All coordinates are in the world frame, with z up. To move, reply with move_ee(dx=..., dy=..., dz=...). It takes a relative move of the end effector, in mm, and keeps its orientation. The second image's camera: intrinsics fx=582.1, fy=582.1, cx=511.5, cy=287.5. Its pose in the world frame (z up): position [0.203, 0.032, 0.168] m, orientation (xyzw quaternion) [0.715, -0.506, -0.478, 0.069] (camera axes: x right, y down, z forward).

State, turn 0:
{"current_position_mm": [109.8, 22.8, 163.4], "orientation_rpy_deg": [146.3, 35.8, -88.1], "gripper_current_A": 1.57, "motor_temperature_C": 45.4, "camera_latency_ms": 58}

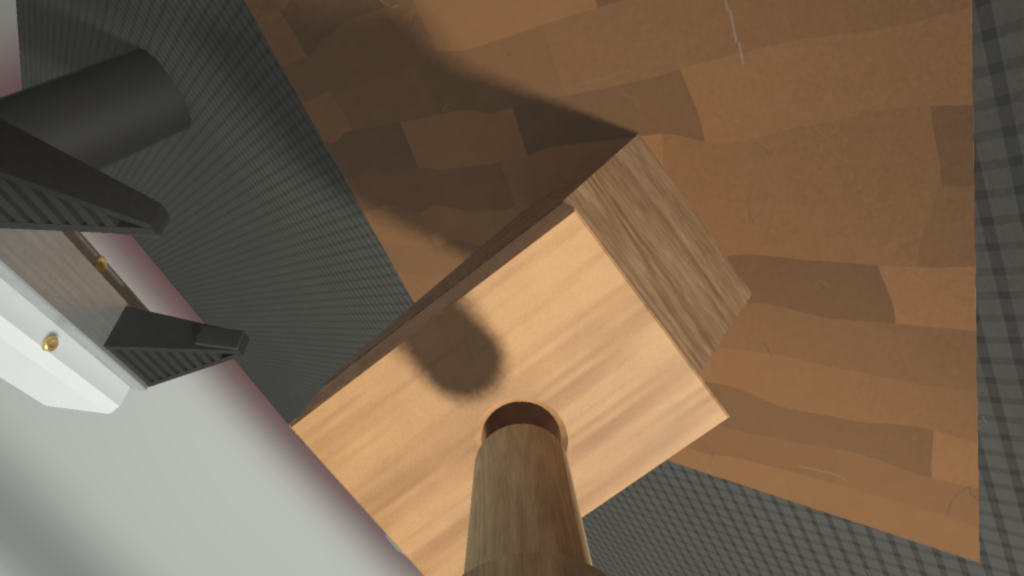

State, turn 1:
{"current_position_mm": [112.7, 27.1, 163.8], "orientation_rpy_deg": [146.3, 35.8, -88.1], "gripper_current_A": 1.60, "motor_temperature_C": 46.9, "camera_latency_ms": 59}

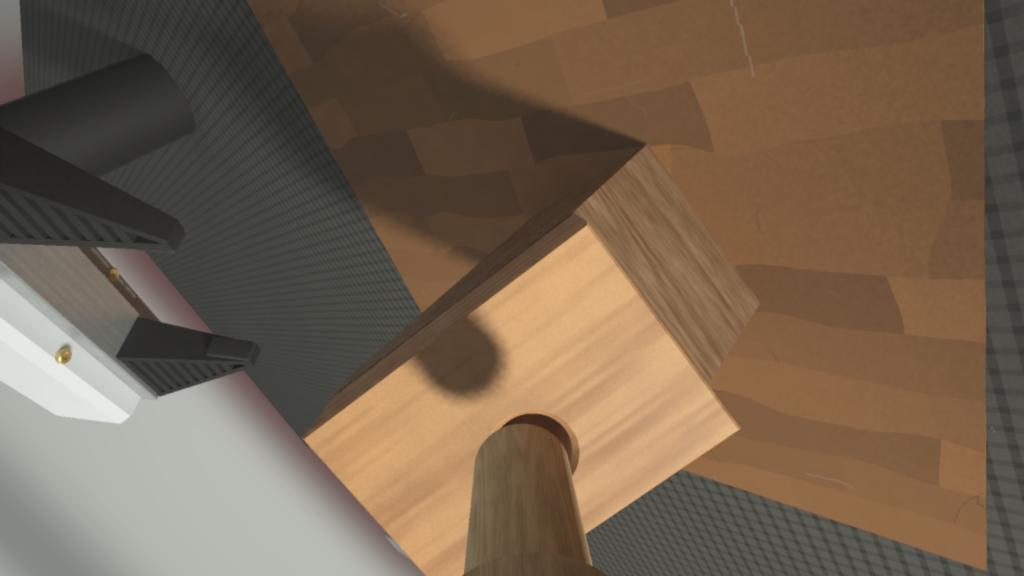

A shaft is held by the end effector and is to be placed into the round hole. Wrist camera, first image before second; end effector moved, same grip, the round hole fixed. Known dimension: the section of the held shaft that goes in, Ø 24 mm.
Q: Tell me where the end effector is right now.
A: [112.7, 27.1, 163.8]
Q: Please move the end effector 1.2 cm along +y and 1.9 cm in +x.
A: move_ee(dx=19.0, dy=12.0, dz=0.0)
